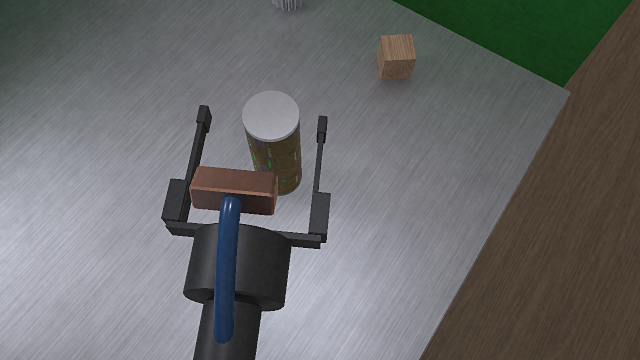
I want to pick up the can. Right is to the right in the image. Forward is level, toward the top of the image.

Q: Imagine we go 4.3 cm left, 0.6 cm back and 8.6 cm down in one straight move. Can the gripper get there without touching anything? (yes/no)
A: no
